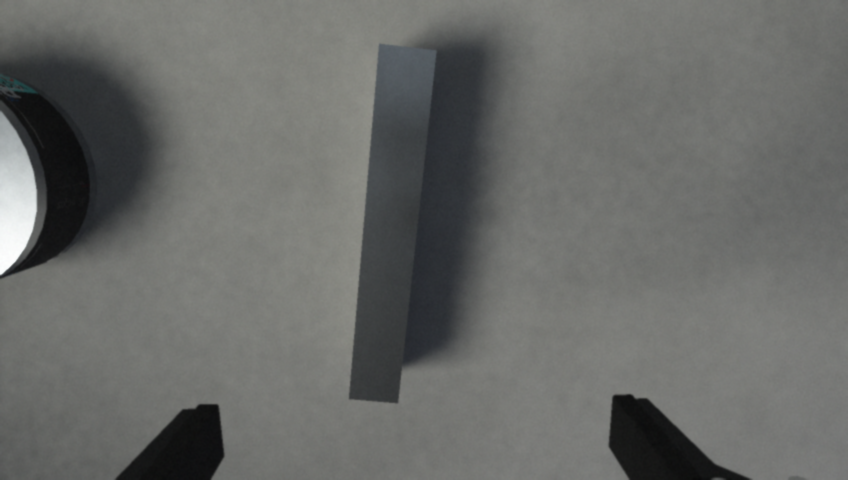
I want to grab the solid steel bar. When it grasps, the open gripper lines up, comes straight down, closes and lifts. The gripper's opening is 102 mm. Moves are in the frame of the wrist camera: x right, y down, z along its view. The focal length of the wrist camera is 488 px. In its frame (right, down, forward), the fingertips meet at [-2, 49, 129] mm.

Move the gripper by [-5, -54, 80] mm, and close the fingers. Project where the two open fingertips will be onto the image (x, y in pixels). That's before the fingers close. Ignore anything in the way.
[288, 230] and [526, 227]

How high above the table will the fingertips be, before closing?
11 mm

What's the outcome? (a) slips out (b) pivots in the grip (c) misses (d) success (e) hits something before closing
d

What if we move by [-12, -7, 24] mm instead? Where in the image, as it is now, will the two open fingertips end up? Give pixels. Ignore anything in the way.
[216, 376] and [544, 369]

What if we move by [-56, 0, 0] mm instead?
[9, 430] and [400, 420]
